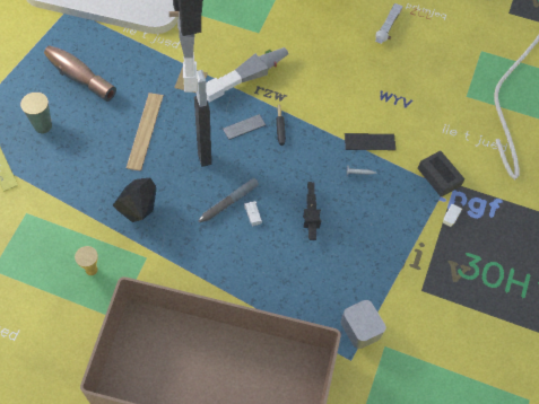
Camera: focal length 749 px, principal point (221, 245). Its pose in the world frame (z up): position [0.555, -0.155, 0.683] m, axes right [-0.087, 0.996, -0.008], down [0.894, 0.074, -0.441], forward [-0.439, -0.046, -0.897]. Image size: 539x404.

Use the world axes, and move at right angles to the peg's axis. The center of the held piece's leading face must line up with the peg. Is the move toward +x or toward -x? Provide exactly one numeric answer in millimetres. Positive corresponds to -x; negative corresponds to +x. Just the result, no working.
14.1
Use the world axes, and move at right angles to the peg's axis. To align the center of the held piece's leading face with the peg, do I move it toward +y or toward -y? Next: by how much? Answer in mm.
+y, 7.1 mm
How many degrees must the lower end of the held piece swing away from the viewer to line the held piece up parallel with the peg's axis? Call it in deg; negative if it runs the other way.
-1
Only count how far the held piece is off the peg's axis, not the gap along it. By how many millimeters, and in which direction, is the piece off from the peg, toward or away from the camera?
12.9 mm toward the camera
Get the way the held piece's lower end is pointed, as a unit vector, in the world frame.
[-0.02, -0.01, -1.00]
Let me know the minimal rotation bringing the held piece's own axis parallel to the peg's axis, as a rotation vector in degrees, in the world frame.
[0, -1, 0]
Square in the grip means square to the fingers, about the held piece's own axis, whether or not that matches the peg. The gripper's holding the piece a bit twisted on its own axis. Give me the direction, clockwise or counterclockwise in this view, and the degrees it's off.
Clockwise, 14°
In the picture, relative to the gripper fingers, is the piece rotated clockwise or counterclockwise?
It's rotated clockwise.
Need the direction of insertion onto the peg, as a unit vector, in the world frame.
[0.00, 0.00, -1.00]
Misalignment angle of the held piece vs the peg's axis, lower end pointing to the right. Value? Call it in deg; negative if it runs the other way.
0
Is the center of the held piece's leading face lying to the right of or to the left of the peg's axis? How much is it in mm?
left, 9.1 mm
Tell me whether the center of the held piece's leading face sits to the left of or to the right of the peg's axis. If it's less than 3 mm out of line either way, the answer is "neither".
left
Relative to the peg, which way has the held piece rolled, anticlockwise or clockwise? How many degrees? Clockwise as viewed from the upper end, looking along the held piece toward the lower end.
clockwise, 14°
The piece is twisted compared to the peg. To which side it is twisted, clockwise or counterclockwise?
Clockwise
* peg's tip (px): (200, 74)
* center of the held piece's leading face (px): (190, 83)
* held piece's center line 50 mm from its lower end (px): (188, 46)
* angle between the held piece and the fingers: 0°
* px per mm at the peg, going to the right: 1.1
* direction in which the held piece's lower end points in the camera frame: [0.00, 0.43, 0.90]
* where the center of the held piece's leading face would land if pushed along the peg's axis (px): (191, 86)
